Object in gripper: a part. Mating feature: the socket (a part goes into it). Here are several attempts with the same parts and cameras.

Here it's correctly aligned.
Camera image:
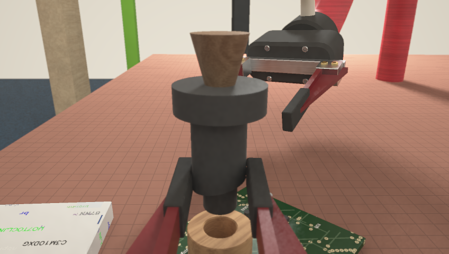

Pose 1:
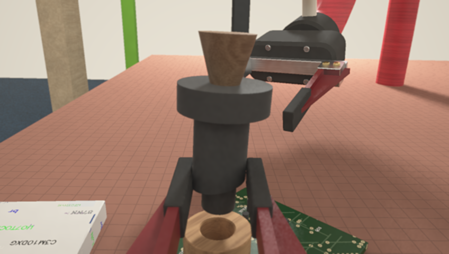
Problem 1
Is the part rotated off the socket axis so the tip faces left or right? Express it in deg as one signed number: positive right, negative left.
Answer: -2

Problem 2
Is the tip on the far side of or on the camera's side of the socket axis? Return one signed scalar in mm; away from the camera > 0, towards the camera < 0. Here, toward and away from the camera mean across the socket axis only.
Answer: 5.0

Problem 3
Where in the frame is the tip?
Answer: (218, 206)

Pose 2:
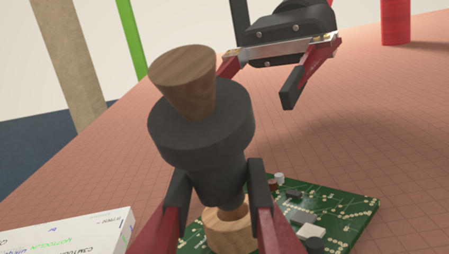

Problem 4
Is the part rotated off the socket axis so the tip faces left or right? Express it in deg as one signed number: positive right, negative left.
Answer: 5

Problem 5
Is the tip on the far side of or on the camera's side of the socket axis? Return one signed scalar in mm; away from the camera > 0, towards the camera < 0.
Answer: 0.1

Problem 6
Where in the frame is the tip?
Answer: (229, 197)
